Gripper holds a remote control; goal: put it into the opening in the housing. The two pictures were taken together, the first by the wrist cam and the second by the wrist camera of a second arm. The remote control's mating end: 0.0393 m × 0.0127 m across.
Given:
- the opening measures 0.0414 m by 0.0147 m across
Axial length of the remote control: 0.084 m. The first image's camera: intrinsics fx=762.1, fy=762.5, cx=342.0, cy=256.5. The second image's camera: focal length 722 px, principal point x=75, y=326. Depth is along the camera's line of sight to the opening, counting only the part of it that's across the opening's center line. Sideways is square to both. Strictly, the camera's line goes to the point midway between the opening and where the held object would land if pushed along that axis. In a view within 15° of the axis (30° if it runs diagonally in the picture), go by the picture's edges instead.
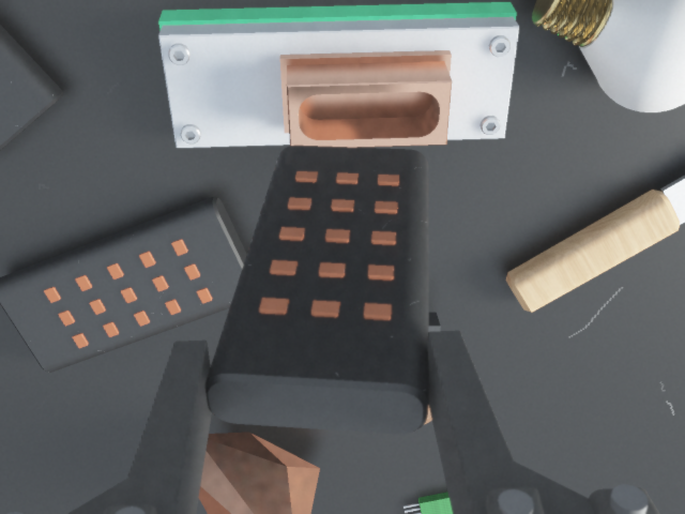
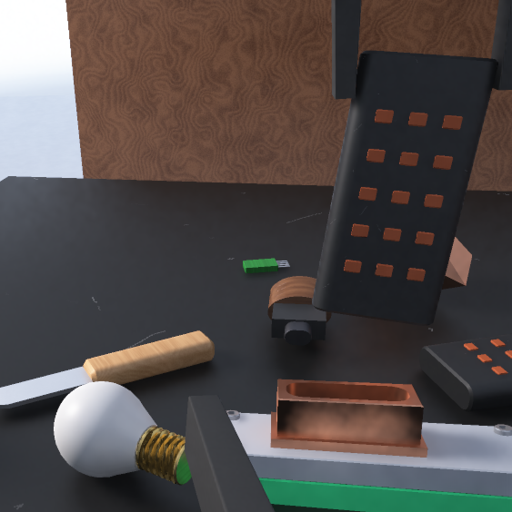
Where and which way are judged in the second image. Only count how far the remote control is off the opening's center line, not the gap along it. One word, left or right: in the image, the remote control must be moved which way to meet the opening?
left

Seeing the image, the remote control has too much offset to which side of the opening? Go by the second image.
The right

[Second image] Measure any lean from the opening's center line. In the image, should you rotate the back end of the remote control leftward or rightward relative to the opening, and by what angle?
Leftward, 8°

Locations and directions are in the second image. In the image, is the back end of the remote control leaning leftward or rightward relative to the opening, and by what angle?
Rightward, 8°

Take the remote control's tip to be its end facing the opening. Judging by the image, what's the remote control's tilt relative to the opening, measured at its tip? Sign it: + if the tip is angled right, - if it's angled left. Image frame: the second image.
-8°
